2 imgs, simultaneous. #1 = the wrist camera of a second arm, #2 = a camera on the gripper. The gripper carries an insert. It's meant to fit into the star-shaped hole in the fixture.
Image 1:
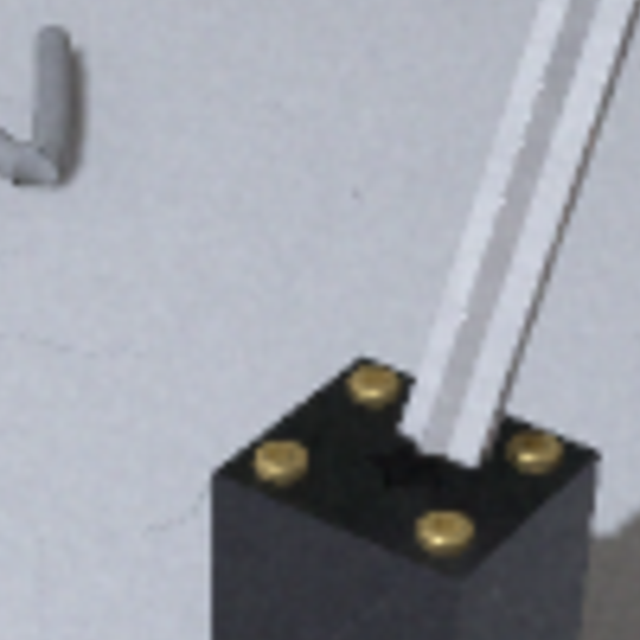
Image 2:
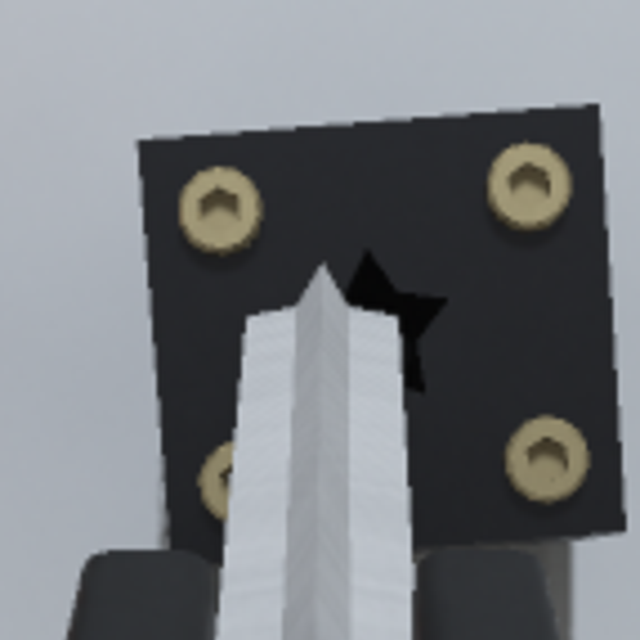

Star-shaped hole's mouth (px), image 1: (411, 466)
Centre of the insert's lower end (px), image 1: (443, 450)
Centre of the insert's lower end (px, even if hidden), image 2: (322, 339)
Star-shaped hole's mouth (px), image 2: (373, 331)
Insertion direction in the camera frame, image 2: [0.00, -0.10, 0.99]
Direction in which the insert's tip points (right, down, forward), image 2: [0.01, -0.51, 0.86]
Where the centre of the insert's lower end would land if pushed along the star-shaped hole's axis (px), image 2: (322, 343)
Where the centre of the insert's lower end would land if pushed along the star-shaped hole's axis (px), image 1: (441, 475)
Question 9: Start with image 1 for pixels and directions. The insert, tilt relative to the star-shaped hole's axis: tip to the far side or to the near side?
Near side
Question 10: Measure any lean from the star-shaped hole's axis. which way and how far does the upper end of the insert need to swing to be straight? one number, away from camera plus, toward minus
-20°
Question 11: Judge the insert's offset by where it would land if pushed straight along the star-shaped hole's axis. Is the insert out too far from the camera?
No
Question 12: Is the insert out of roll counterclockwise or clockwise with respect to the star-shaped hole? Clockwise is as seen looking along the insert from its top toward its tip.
Clockwise
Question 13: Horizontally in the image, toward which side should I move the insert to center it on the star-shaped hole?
The left.
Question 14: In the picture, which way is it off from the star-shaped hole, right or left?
right
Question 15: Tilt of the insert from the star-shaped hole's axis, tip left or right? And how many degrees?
Left, 14°
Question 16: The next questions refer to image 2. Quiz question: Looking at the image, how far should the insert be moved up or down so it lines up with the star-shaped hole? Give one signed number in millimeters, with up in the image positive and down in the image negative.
+0.9 mm
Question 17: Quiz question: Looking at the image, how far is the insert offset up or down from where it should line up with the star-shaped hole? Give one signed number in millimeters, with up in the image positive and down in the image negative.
-0.9 mm
